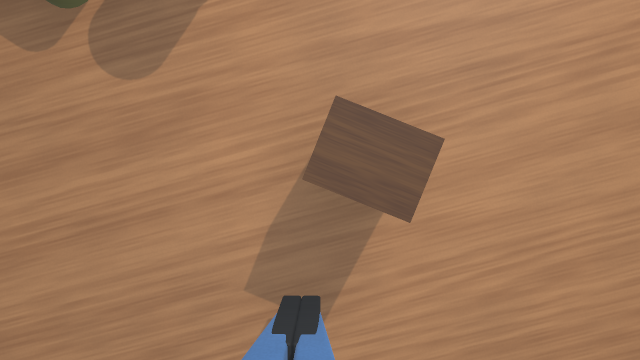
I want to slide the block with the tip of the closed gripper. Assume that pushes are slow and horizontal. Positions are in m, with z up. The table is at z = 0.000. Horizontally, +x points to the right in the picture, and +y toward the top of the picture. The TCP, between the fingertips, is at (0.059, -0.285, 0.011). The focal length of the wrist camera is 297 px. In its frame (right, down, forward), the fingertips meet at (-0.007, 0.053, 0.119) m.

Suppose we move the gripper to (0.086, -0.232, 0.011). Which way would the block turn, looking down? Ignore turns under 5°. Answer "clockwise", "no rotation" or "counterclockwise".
counterclockwise

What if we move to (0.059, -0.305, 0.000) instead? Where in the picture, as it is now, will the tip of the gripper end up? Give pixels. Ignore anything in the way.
(303, 347)

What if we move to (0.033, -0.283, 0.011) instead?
(236, 306)

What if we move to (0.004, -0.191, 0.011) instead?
(162, 77)
